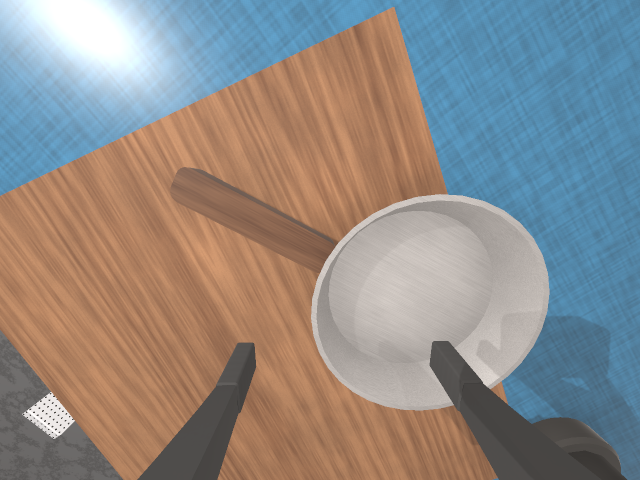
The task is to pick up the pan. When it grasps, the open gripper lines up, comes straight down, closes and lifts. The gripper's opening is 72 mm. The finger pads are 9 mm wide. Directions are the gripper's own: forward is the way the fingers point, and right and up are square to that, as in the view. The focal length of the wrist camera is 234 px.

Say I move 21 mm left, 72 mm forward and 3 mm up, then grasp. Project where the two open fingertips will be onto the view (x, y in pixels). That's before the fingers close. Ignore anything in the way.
[252, 280] and [354, 279]

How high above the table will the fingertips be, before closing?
17 mm

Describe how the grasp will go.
It swings in the fingers, since they grip too far from its center of mass.

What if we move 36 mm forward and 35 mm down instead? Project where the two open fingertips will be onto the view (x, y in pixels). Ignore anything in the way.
[275, 363] and [395, 362]

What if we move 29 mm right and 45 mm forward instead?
[323, 301] and [443, 301]

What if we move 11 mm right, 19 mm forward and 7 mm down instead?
[288, 339] and [432, 338]

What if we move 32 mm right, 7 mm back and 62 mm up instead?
[338, 204] and [559, 204]

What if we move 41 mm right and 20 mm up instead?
[356, 310] and [538, 308]

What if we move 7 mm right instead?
[273, 354] and [447, 353]

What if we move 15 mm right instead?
[292, 354] and [466, 353]

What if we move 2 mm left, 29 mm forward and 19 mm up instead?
[264, 282] and [404, 281]
